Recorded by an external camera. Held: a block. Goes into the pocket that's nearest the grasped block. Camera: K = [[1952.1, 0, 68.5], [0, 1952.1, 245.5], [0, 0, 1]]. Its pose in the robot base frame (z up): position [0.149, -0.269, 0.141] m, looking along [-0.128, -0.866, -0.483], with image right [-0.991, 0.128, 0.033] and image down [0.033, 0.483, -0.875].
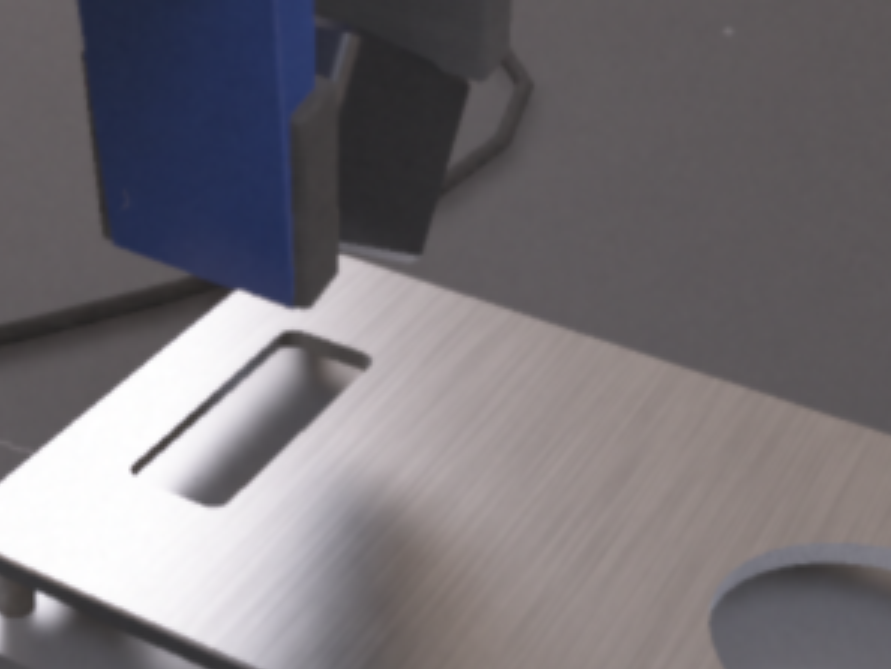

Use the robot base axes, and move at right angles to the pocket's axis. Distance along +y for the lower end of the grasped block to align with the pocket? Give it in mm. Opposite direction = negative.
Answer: -3.9
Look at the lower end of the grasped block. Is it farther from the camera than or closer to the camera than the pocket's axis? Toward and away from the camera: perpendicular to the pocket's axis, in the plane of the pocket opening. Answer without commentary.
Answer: closer
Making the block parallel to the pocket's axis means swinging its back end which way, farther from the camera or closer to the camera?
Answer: closer
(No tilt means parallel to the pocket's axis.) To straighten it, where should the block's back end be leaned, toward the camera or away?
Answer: It should be leaned toward the camera.
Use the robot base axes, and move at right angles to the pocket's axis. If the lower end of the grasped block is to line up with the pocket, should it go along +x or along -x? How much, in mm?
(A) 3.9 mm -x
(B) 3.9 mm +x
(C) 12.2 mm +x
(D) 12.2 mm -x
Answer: B
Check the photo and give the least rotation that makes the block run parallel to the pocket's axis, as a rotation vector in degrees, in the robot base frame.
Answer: [-22, 17, 0]
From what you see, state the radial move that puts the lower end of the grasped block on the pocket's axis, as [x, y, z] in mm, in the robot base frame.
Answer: [3.9, -3.9, 0.0]
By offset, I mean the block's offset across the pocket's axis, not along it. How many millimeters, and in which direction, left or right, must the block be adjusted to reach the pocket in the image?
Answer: 4.8 mm, left
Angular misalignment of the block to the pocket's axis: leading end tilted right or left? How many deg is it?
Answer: 10 deg left
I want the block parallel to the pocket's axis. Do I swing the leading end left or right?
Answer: right
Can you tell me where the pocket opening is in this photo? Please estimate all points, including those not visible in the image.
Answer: (256, 412)
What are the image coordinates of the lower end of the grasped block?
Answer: (317, 241)
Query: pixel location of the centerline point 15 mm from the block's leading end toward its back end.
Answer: (355, 106)
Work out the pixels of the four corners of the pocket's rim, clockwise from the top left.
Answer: (119, 473), (288, 325), (379, 357), (218, 513)
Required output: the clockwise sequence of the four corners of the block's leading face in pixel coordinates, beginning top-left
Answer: (208, 217), (338, 241), (412, 263), (292, 242)
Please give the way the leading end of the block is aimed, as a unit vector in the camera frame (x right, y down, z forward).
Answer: [-0.26, 0.96, 0.08]
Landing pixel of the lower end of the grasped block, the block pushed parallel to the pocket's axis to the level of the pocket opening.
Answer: (296, 430)
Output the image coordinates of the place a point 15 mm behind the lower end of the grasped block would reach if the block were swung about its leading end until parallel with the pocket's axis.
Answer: (331, 114)
